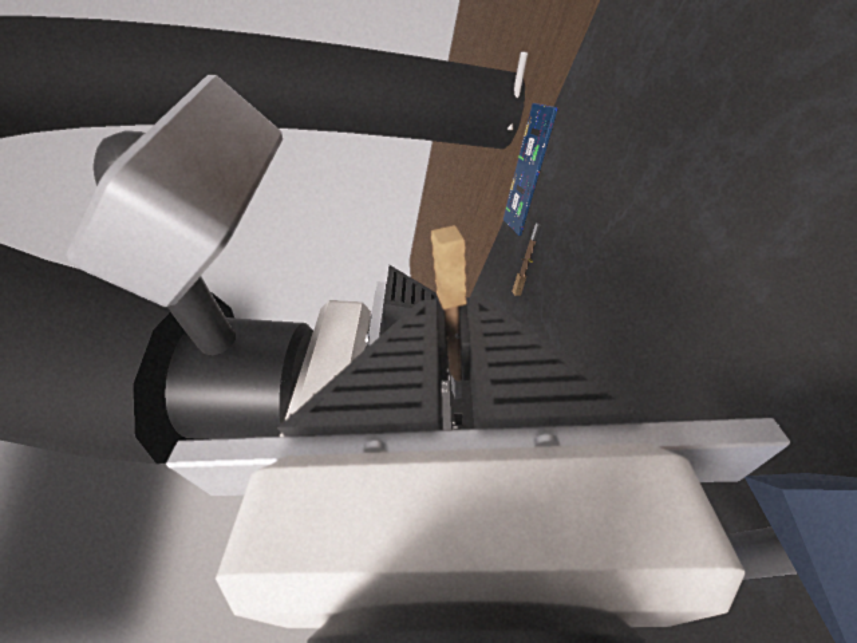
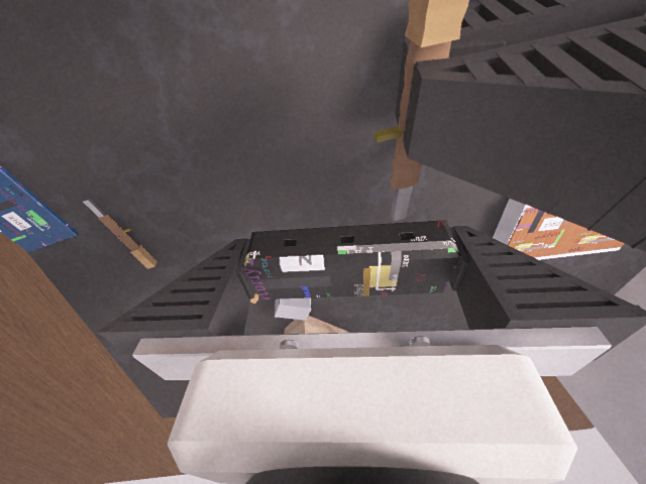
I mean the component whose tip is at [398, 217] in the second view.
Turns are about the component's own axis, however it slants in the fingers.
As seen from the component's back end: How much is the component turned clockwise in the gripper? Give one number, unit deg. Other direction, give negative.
-15
